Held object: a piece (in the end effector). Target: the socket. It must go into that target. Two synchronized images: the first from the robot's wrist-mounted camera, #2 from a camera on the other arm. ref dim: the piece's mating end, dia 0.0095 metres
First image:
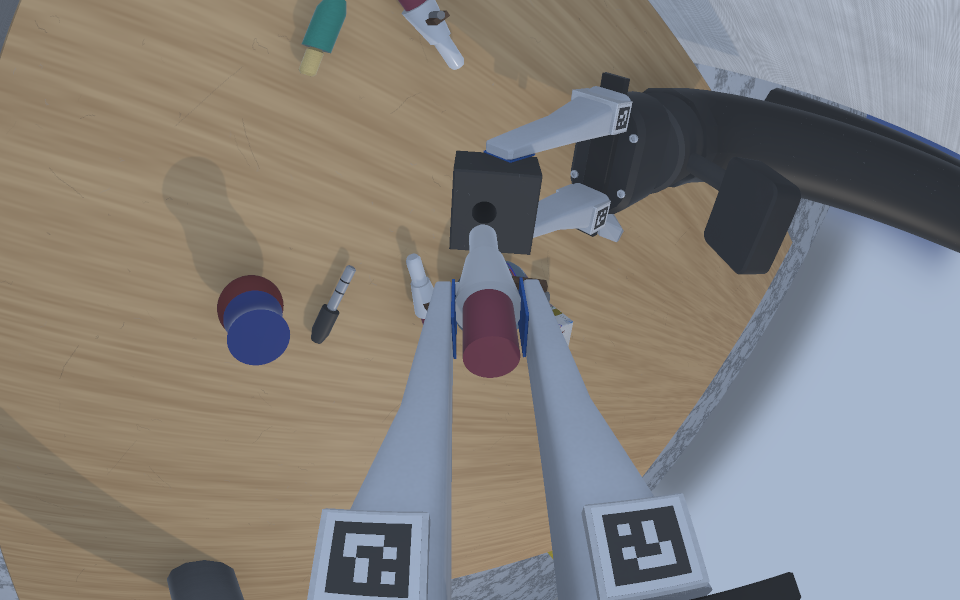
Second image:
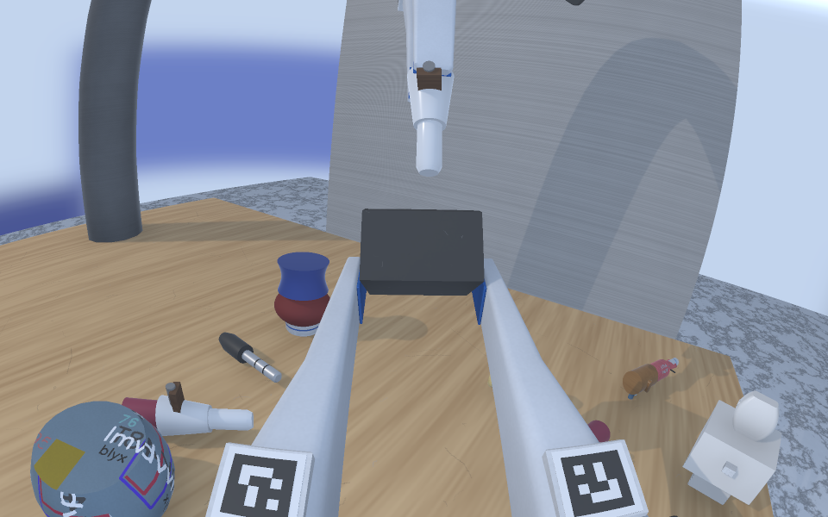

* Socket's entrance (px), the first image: (484, 212)
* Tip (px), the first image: (482, 233)
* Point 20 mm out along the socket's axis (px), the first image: (484, 238)
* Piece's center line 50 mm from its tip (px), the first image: (489, 324)
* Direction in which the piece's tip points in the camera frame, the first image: [-0.03, -0.60, 0.80]
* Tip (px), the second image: (428, 173)
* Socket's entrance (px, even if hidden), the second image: (421, 228)
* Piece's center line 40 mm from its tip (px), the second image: (430, 83)
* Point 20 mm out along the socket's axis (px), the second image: (421, 175)
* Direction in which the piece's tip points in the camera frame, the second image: [-0.03, 0.98, -0.18]
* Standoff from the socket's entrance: 21.5 mm
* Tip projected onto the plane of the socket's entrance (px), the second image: (429, 229)
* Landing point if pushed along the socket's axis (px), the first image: (482, 206)
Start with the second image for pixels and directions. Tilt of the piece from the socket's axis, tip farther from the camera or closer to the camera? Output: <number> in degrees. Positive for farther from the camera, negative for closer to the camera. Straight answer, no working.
2.0
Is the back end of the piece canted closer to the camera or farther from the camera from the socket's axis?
Closer
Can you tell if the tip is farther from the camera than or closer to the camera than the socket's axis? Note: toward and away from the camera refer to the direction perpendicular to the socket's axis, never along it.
Farther
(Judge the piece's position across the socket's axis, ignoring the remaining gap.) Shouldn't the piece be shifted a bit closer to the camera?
Yes
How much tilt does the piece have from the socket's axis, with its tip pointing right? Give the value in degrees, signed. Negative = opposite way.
-1.3
